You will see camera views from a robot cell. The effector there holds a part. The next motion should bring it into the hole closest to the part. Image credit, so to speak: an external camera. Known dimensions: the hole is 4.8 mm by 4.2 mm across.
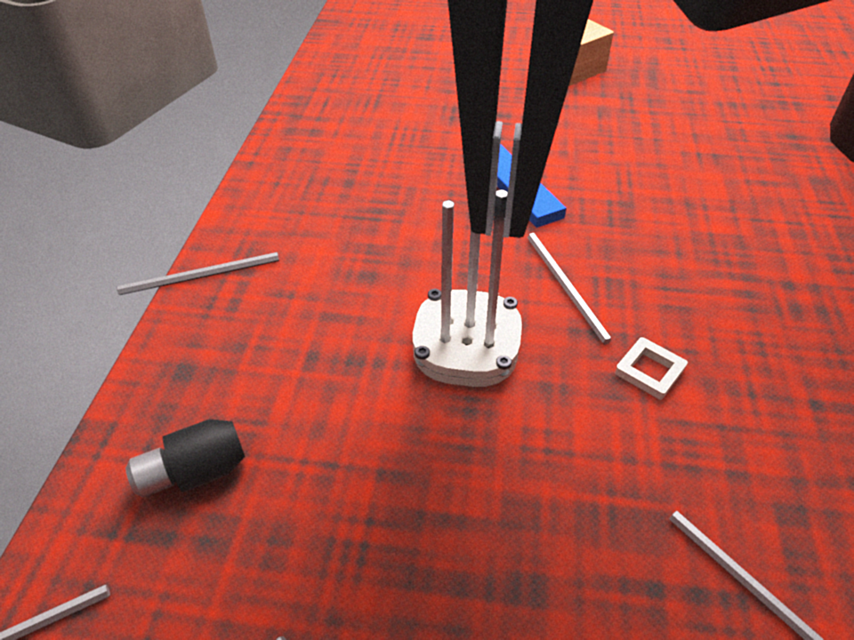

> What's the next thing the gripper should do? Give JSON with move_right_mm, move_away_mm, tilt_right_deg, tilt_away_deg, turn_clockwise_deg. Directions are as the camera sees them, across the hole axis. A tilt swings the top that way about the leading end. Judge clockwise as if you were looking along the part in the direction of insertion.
{"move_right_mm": 0.0, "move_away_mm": -0.1, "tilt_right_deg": 0, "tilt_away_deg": 0, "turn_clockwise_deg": 0}
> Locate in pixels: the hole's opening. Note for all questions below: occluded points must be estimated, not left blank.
(489, 343)
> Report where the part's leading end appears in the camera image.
(489, 341)
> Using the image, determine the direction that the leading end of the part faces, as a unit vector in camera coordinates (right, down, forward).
[0.01, 0.68, 0.74]
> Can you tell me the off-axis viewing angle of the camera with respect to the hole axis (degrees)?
41
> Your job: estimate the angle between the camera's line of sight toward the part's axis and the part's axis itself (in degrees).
41
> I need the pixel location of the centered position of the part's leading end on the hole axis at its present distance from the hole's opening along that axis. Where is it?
(489, 341)
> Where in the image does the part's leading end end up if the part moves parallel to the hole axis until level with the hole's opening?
(489, 342)
